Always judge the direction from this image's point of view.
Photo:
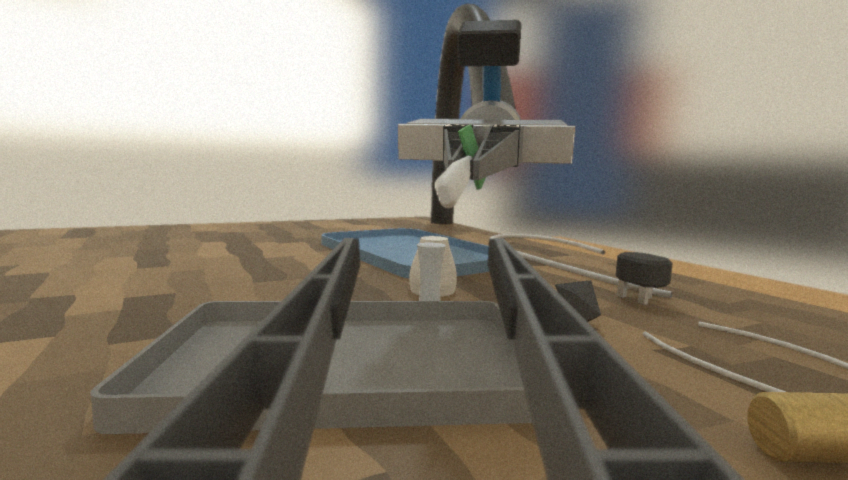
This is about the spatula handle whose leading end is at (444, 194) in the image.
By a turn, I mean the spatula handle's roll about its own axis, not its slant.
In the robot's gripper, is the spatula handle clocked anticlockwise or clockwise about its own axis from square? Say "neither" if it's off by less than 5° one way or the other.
anticlockwise
